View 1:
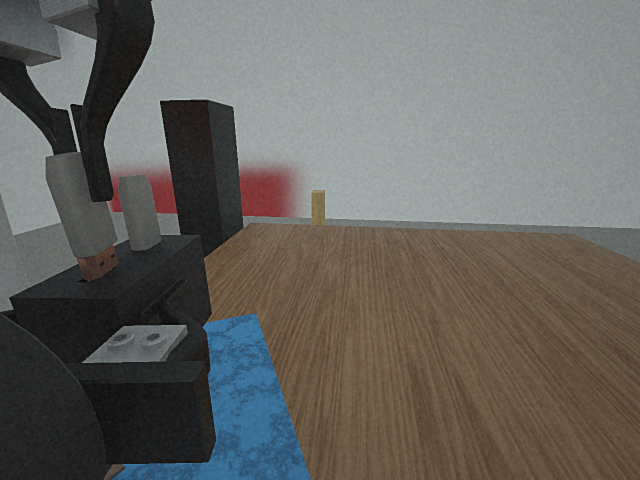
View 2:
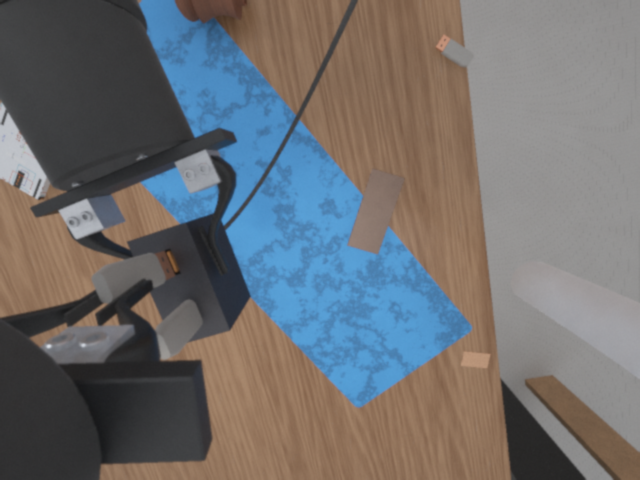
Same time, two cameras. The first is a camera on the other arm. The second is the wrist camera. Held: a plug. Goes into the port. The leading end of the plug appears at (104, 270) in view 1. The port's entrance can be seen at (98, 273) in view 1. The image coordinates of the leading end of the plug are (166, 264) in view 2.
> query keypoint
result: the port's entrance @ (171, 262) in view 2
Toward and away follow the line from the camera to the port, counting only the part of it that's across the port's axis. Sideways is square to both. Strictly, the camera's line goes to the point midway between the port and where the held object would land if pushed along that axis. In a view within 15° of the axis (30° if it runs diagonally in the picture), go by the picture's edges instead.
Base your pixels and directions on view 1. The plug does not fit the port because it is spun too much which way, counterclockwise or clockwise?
counterclockwise
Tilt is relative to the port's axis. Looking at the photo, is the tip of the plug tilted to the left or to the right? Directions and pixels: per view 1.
To the right.
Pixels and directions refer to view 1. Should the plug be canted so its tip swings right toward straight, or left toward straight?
Left
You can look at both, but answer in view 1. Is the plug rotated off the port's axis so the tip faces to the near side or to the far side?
Far side
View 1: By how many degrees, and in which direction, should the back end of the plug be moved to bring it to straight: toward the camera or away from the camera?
5.5°, away from the camera
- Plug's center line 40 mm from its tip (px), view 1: (68, 157)
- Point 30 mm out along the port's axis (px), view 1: (76, 191)
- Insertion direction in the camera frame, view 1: [0.02, 0.95, 0.31]
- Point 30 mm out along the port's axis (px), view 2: (134, 283)
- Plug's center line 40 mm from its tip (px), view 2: (103, 287)
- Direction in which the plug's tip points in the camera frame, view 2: [0.09, -0.12, 0.99]
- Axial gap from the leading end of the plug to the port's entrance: 1.1 mm
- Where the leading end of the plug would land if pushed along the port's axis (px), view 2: (167, 264)
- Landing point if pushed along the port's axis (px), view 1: (105, 273)
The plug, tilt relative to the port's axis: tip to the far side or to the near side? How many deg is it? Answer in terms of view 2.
Near side, 0.9°
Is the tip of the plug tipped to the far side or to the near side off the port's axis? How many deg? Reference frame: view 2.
Near side, 0.9°
